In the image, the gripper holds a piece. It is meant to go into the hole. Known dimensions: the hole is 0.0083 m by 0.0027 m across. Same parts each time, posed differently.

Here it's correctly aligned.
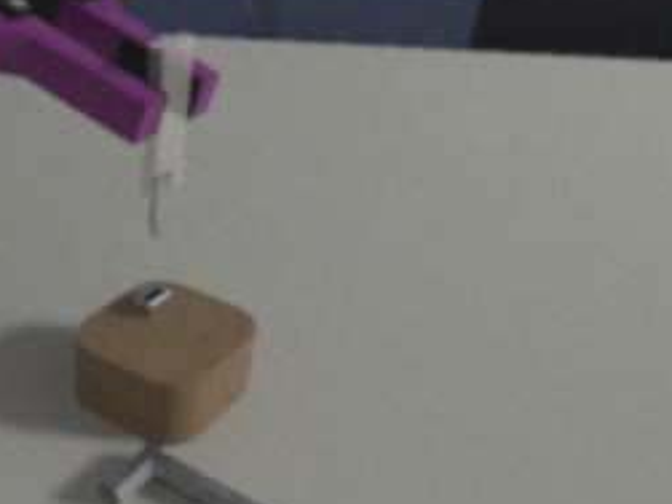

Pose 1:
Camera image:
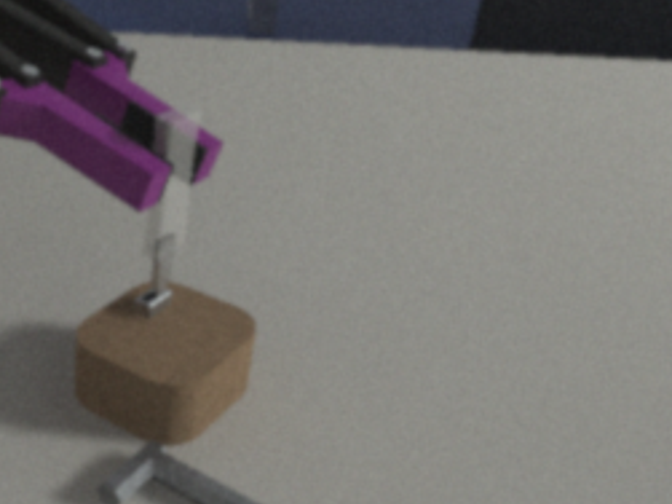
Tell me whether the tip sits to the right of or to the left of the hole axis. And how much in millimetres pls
right, 2 mm
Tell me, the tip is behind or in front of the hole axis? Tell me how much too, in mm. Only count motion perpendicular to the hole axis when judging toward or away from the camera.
in front, 1 mm
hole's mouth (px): [153, 294]

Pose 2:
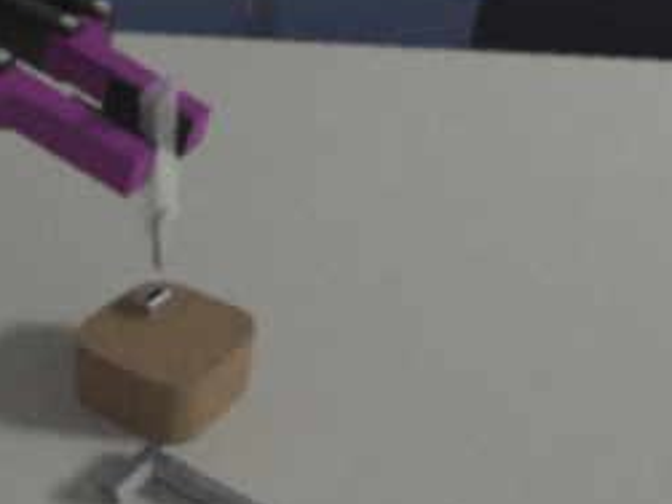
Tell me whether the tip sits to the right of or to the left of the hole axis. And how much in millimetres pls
right, 2 mm
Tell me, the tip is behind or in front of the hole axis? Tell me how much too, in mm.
in front, 3 mm
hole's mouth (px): [153, 294]

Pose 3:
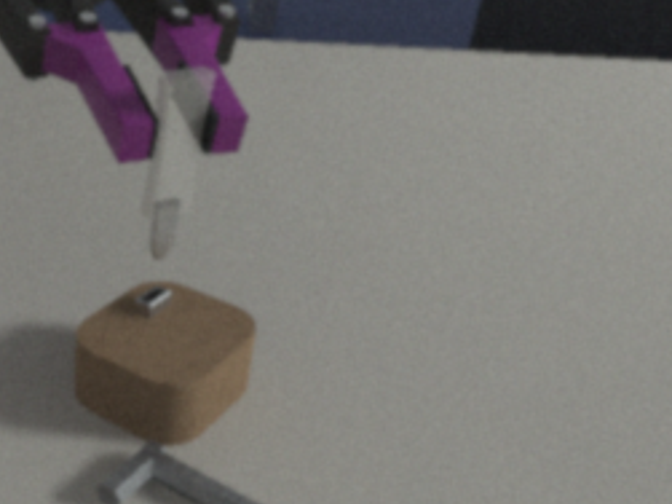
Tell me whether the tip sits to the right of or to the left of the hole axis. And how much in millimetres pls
right, 1 mm
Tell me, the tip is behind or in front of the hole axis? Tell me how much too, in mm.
behind, 1 mm
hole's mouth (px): [153, 294]

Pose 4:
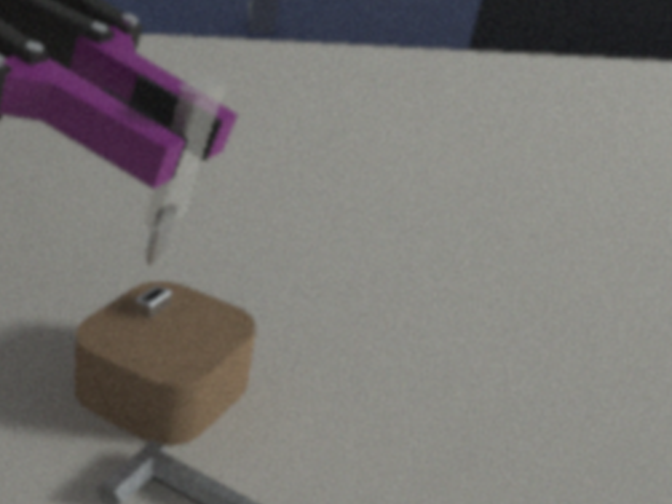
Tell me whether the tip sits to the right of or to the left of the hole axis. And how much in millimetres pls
left, 1 mm
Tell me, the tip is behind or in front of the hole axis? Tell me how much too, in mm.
in front, 2 mm
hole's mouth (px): [153, 294]

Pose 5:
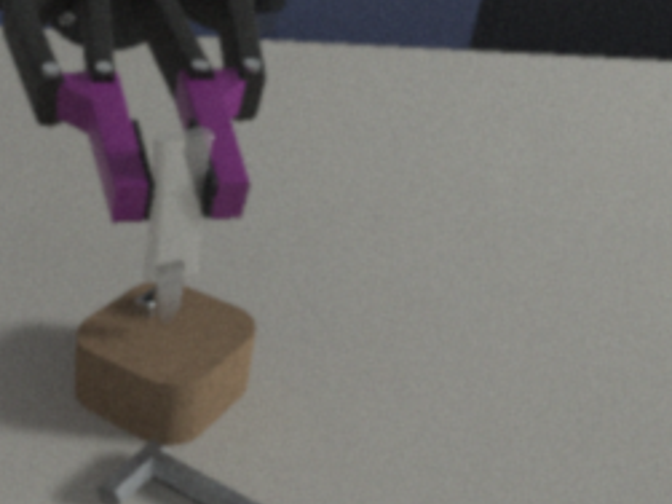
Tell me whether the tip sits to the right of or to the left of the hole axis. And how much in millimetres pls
right, 4 mm
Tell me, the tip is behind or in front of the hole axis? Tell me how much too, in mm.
in front, 15 mm
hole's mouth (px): [153, 294]
